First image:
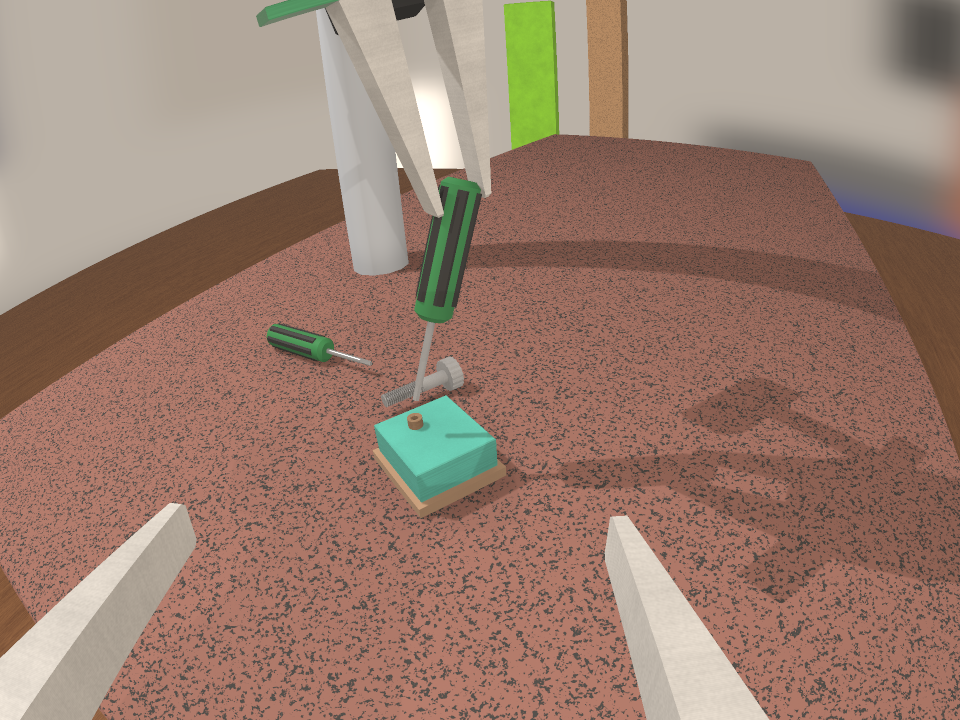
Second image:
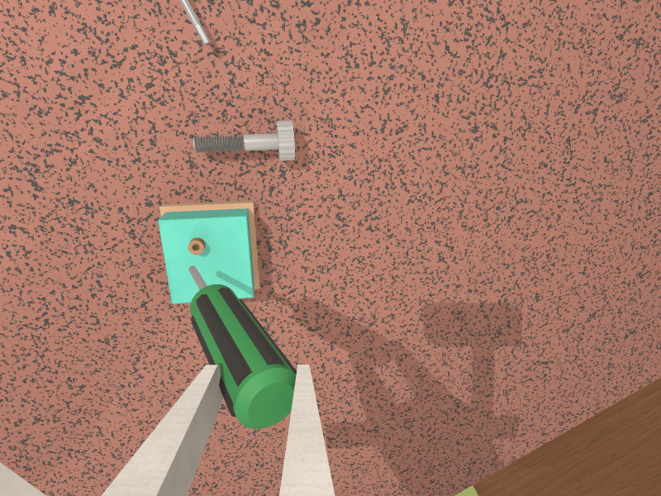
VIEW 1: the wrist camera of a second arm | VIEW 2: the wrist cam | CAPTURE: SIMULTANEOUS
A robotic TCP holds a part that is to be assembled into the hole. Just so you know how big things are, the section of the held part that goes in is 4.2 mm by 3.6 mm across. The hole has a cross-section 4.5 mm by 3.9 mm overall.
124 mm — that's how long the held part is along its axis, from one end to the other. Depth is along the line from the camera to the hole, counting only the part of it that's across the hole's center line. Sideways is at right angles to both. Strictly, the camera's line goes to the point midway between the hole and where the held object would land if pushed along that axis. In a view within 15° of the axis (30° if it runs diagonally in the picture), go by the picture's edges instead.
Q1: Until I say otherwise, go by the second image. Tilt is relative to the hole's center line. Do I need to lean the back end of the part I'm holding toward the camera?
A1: No.
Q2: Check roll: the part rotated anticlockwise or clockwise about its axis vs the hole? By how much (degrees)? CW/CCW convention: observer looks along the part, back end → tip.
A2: Hard to tell from this view: probably between 9° clockwise and 27° anticlockwise. A closer look or another angle would help.
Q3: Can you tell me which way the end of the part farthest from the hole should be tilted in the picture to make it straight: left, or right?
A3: Left
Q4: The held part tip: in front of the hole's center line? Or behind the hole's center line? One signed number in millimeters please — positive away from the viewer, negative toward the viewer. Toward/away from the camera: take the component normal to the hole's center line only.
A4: 6
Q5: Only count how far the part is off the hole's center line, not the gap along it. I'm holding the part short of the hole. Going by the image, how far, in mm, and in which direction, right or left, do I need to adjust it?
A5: 3 mm, left
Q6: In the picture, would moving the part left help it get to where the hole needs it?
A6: Yes
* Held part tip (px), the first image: [415, 399]
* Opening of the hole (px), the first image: [414, 417]
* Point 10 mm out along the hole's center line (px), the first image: [412, 403]
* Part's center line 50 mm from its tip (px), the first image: [432, 316]
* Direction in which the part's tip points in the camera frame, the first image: [-0.22, 0.92, 0.33]
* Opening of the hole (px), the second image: [195, 247]
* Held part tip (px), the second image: [192, 268]
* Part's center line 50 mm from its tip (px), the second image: [213, 304]
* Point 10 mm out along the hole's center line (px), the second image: [193, 253]
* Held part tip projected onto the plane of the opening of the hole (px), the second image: [197, 258]
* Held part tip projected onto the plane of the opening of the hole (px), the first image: [419, 423]
